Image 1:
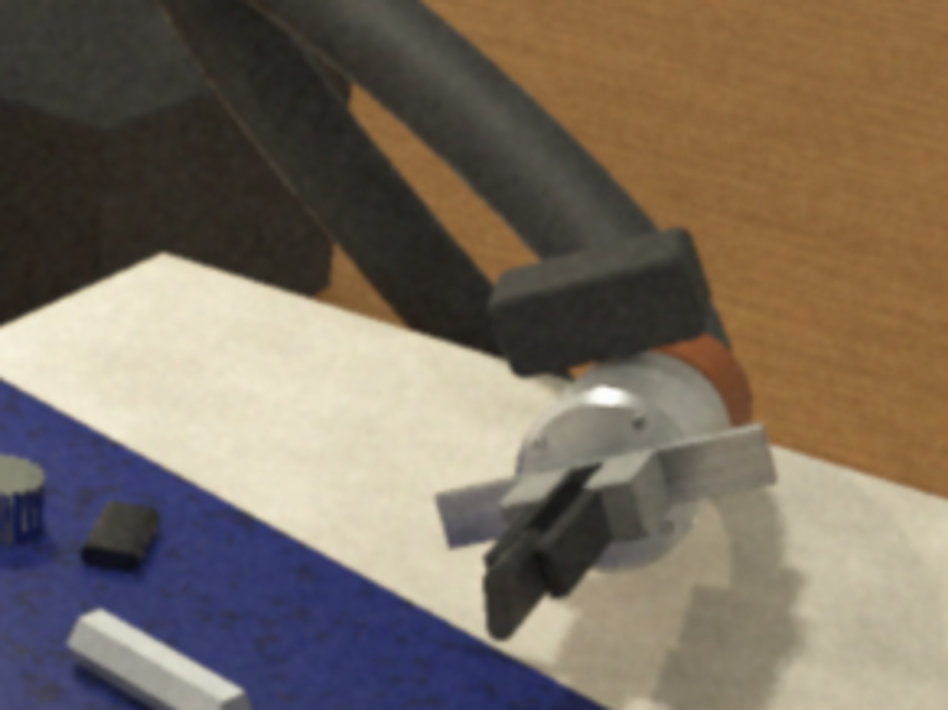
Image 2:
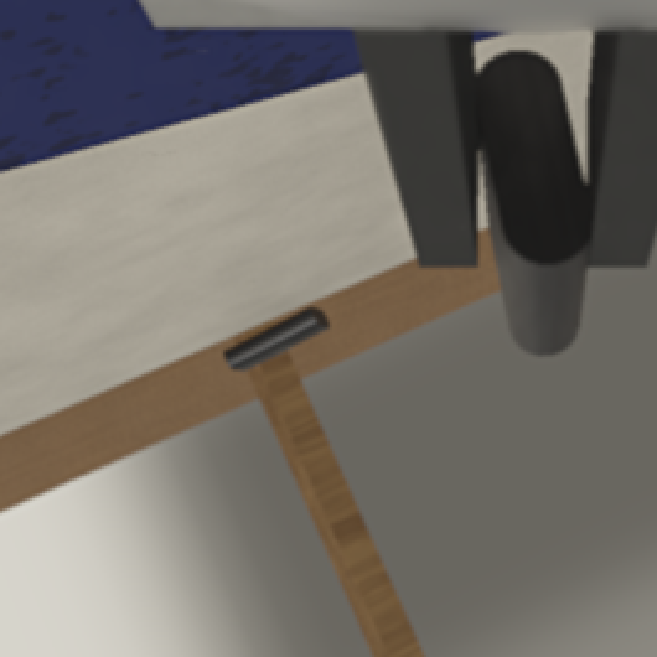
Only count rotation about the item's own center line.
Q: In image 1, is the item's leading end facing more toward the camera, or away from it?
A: toward
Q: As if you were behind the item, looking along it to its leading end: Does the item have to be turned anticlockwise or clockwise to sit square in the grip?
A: clockwise
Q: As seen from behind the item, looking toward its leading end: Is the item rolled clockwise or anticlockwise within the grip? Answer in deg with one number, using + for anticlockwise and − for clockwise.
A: 11
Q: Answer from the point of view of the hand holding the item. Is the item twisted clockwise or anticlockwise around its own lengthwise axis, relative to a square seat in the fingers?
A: anticlockwise
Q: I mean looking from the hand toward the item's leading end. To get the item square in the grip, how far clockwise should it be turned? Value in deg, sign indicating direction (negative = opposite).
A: 11
